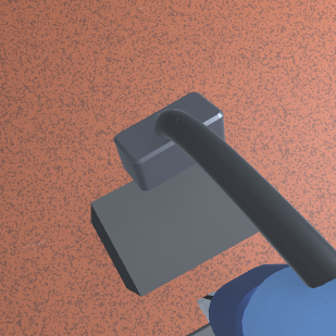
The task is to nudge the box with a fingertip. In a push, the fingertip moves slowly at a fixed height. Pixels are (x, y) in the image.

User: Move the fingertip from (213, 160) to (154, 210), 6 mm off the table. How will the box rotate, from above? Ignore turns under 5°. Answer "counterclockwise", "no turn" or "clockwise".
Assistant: counterclockwise
